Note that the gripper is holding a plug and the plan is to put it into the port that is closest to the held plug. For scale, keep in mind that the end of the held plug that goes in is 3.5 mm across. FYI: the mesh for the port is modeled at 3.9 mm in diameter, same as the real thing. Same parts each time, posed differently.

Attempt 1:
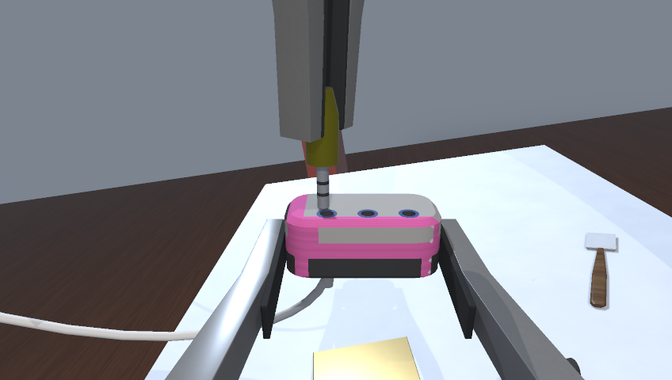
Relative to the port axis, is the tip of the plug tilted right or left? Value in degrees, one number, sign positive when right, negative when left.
0

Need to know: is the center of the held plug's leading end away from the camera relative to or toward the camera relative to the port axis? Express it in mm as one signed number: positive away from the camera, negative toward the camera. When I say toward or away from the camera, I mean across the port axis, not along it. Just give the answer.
4
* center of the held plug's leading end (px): (323, 208)
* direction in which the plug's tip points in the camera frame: [0.00, 0.94, 0.35]

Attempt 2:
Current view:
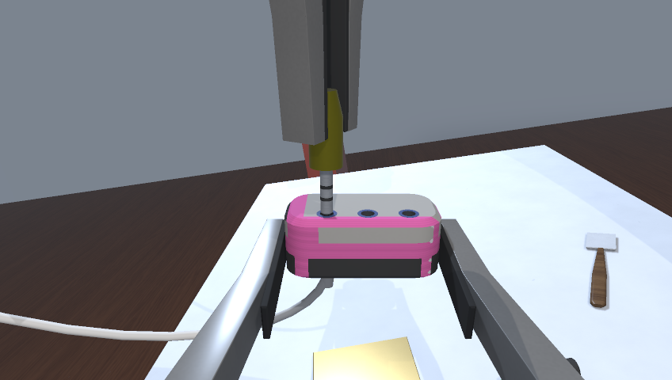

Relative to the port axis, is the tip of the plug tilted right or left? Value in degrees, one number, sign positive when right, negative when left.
0

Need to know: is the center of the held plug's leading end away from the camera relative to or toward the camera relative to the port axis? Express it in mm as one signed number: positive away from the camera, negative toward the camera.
0
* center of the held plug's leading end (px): (326, 213)
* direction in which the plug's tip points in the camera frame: [0.00, 0.94, 0.34]

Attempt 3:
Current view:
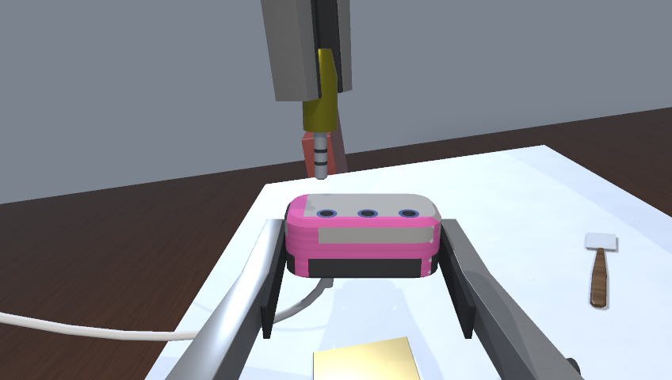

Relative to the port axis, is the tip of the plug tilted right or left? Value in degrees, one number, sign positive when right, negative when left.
0

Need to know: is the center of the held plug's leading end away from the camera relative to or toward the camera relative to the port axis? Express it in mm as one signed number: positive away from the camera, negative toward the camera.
1
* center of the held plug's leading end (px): (321, 178)
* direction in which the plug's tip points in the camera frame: [0.00, 0.94, 0.33]

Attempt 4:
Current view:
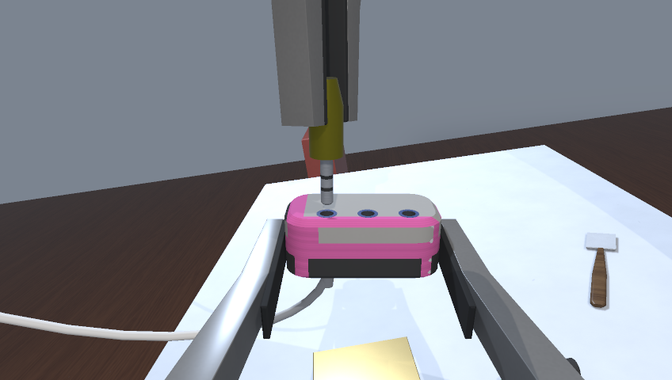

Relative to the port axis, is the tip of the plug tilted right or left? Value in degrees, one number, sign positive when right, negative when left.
0

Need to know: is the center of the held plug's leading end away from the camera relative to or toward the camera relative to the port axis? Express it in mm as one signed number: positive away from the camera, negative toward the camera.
0
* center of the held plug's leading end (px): (327, 203)
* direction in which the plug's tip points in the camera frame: [0.00, 0.94, 0.34]
